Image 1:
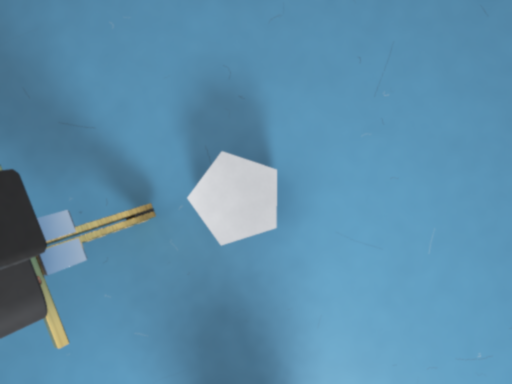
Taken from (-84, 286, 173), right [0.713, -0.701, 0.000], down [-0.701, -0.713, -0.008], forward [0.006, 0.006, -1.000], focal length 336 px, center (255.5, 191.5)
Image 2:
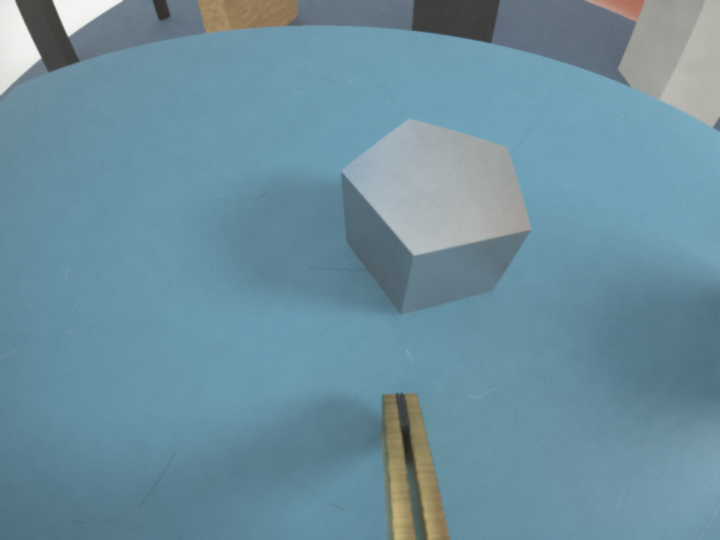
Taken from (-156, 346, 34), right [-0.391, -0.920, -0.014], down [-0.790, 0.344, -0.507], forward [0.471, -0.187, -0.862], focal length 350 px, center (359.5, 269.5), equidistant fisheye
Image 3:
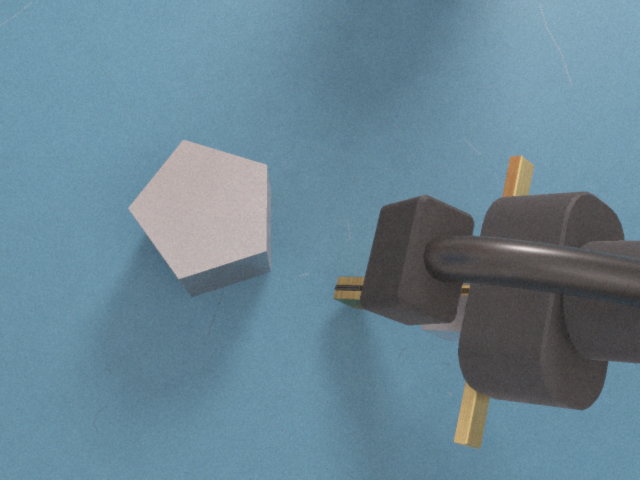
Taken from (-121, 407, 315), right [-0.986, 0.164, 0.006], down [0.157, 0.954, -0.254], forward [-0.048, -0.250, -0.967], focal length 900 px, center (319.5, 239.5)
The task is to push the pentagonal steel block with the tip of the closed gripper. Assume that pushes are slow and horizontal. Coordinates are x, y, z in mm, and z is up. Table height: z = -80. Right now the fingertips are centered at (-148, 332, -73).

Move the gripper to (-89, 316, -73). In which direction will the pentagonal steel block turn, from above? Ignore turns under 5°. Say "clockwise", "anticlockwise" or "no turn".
clockwise

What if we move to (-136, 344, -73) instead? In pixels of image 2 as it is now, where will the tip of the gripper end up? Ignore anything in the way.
(346, 392)

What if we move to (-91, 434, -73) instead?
(91, 353)

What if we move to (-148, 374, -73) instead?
(268, 463)
